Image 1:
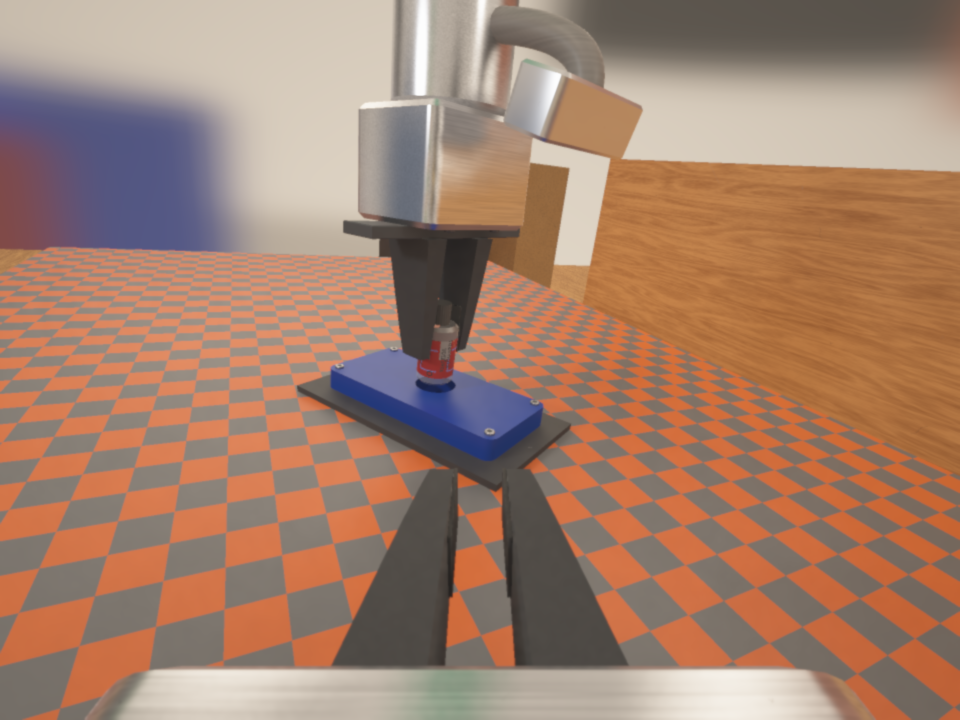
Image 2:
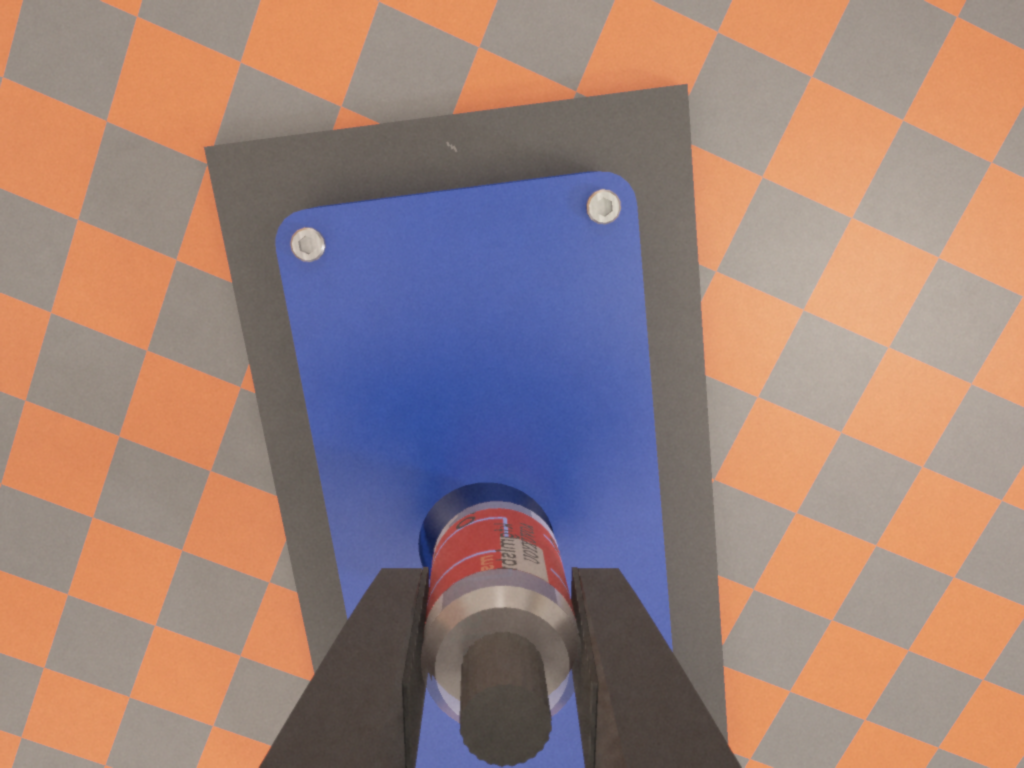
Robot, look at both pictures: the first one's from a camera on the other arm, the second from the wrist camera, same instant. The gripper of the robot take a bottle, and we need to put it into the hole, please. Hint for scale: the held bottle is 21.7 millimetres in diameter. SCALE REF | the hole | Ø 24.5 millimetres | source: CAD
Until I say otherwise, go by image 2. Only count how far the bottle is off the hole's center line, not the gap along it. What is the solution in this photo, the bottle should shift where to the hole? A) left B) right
A
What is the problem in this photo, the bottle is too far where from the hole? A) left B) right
B
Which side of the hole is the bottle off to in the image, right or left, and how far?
Right, 1.7 mm
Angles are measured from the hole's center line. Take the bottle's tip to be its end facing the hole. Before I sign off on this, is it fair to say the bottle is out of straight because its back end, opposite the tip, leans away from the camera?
No
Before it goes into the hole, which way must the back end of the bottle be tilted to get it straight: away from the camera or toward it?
The back end must be tilted 3° away from the camera.
